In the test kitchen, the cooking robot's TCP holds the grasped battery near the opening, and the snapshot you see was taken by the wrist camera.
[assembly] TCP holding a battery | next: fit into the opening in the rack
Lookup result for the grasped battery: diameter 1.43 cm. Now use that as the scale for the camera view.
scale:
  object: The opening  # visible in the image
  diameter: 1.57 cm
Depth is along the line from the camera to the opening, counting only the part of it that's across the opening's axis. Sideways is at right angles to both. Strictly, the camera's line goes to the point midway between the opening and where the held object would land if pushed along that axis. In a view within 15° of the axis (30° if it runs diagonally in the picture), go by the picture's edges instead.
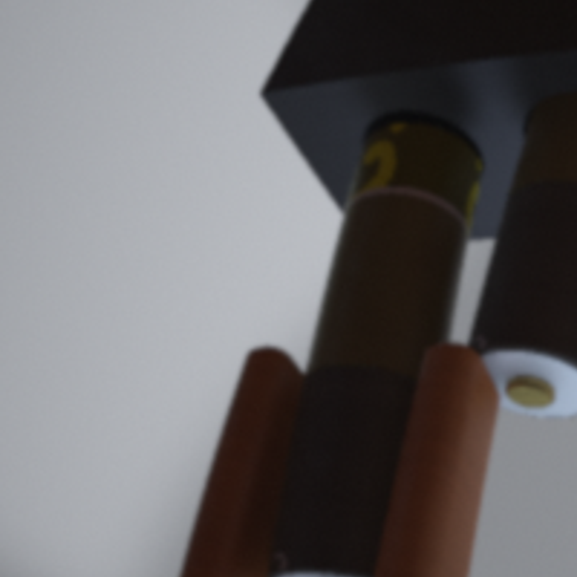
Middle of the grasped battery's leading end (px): (421, 163)
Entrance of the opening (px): (422, 155)
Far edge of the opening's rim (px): (409, 190)
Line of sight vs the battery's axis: 51.9°
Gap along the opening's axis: 5.4 mm
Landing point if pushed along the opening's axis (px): (434, 128)
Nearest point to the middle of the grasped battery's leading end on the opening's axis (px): (410, 189)

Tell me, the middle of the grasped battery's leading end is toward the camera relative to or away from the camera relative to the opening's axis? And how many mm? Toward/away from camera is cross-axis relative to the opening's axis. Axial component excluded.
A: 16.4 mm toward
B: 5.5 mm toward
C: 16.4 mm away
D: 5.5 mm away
B

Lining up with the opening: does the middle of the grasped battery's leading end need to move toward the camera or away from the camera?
Away

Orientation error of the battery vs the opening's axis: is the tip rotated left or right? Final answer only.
Left

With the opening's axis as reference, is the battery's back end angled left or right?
Right
